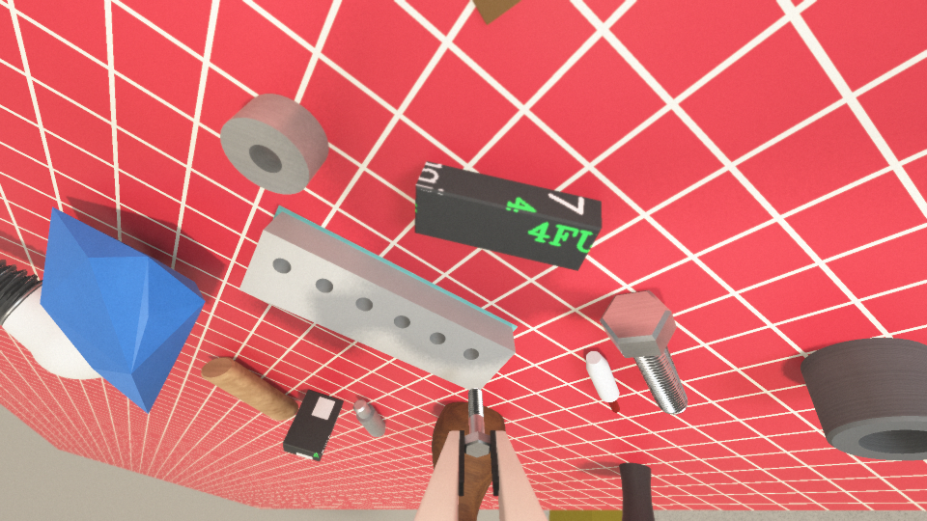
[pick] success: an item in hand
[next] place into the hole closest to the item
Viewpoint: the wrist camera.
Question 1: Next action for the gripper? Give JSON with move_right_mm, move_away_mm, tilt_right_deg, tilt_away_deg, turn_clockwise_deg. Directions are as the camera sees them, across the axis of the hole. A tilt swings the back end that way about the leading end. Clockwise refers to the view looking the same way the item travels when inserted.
{"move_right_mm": -1.2, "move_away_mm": -3.1, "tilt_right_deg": -1, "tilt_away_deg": -1, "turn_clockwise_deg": 0}
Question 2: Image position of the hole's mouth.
[471, 354]
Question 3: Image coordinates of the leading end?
[475, 392]
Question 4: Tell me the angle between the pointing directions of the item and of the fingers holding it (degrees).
11.5°
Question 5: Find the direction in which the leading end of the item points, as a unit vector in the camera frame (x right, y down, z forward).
[-0.03, -0.53, 0.85]
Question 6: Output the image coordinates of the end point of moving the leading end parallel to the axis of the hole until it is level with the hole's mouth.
[474, 360]
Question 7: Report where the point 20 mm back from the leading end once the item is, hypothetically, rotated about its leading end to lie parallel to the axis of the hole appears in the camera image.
[475, 444]
